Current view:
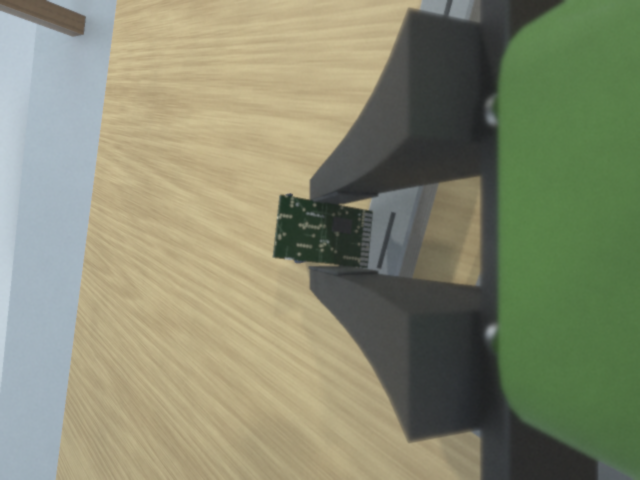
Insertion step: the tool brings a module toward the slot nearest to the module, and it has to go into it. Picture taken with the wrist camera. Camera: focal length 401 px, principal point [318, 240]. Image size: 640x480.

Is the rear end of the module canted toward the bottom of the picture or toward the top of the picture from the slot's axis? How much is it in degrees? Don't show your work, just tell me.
5° up

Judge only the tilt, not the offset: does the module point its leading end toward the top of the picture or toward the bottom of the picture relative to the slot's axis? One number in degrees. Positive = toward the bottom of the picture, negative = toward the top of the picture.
5

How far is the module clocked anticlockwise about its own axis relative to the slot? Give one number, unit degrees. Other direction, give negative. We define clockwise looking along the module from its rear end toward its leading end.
16

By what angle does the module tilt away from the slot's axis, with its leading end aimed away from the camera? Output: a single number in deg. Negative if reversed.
-23

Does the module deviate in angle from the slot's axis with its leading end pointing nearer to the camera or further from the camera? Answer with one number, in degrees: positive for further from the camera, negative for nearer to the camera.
-23

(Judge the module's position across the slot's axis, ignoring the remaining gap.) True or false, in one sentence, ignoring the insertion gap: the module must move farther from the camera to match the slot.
False, it must not move farther from the camera.

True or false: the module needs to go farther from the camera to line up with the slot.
False

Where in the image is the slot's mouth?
[386, 240]

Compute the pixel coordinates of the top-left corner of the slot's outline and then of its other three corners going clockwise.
[391, 211], [396, 212], [381, 269], [376, 267]

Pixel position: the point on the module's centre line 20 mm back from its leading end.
[325, 233]

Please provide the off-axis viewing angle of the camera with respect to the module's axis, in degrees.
58

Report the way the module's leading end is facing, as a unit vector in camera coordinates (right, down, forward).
[0.90, 0.12, 0.41]

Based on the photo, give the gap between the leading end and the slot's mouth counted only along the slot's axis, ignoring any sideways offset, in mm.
5.8

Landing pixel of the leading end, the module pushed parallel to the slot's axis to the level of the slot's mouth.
[377, 239]

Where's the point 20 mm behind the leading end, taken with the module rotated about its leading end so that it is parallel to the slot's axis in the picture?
[338, 238]

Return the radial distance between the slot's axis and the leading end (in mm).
4.2
